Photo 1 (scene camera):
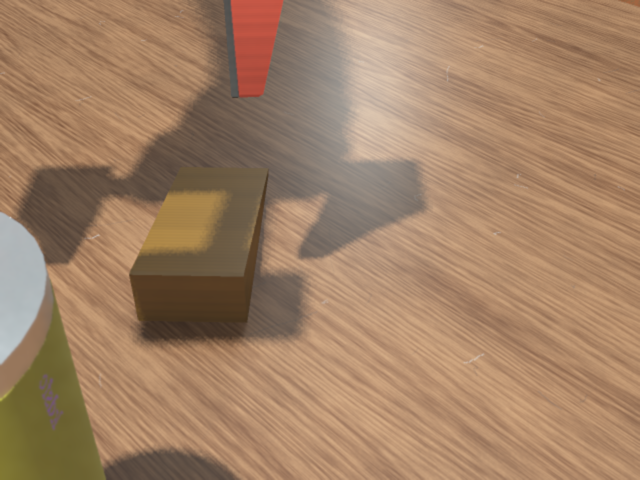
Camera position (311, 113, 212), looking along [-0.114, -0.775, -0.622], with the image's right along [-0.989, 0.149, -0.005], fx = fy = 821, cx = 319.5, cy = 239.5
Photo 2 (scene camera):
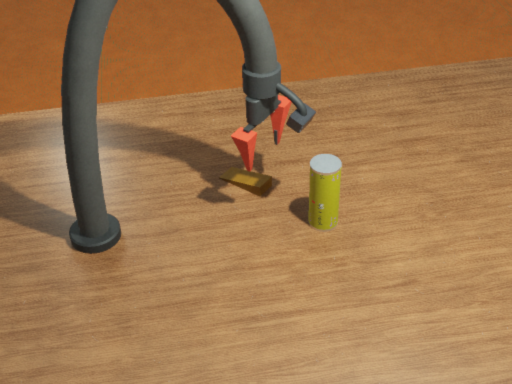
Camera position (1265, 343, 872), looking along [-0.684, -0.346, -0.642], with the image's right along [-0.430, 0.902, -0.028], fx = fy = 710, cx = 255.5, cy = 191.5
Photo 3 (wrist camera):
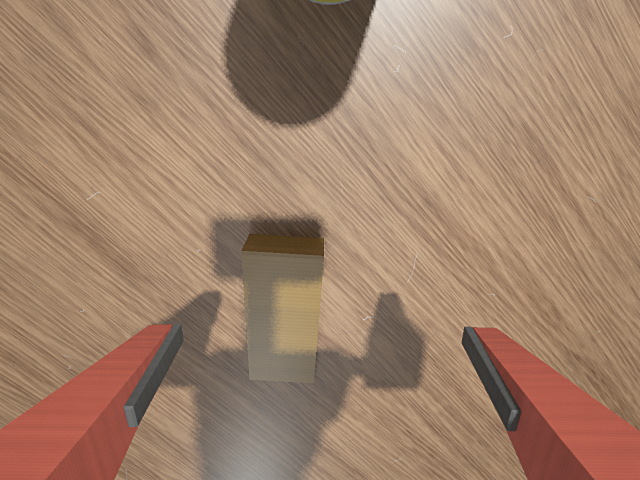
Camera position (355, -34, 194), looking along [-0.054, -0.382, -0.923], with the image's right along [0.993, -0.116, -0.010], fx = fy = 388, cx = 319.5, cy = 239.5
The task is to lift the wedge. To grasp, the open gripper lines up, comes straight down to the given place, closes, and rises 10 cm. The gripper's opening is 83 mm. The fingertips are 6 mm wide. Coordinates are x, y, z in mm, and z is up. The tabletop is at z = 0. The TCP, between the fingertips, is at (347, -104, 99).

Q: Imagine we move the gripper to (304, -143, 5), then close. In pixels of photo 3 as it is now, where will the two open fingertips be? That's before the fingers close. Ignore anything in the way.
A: (181, 295) and (328, 296)

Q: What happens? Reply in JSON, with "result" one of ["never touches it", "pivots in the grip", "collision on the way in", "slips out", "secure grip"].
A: {"result": "secure grip"}
